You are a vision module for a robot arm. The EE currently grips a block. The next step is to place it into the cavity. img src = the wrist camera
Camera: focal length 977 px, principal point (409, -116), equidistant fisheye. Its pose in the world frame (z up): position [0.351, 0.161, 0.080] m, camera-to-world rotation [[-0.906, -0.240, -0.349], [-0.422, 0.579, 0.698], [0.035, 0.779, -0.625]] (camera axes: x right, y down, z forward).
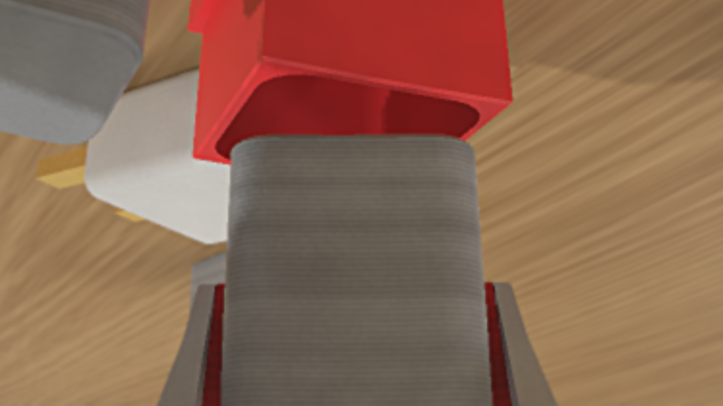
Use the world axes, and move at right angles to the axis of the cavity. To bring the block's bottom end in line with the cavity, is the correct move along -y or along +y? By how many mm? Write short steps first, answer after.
Move right ≈ -1.3 mm, along [-0.93, -0.37, 0.00]
Move farther from the camera ≈ 3.9 mm, along [-0.37, 0.93, 0.00]
y: -1.3 × -0.37 + 3.9 × 0.93 = 4.1 mm
=> +y, 4.1 mm
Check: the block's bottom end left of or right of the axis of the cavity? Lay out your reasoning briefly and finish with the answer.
Leading end at (353, 178), cavity at (343, 135)
Gap along the axis ≈ 7.7 mm
Pushed straight in, it lands at (352, 123)
Its miss has a component of 9.9 px right
Scale that way ≈ 7.65 px/mm
Offset = 9.9 / 7.65 = 1.3 mm
=> Right
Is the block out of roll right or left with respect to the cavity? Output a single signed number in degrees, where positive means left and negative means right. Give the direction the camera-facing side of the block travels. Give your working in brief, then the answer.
Across its leading end, its midline runs from (245, 177) to (461, 177)
Matched to the cavity, that would run from (249, 162) to (450, 191)
So it's rolled about 22° left
=> 22
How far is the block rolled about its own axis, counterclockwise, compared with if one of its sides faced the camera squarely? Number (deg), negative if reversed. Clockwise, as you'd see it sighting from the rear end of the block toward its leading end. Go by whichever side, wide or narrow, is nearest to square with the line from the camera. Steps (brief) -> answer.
Across its leading end, its midline runs from (245, 177) to (461, 177)
Square to the camera, that would run from (245, 177) to (461, 177)
So it's rolled about 0°
=> 0
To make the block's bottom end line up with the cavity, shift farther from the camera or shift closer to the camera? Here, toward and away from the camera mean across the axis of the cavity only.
Farther
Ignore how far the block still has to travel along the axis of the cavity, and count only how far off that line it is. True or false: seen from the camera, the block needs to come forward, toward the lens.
False
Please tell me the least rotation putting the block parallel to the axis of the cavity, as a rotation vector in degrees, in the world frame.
[0, 0, 0]
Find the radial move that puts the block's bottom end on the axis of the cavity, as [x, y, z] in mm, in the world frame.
[-0.2, 4.1, 0.0]
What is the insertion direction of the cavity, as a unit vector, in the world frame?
[0.00, 0.00, -1.00]
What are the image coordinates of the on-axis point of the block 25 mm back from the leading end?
(355, 373)
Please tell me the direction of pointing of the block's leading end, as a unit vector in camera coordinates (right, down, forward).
[-0.03, -0.78, 0.63]
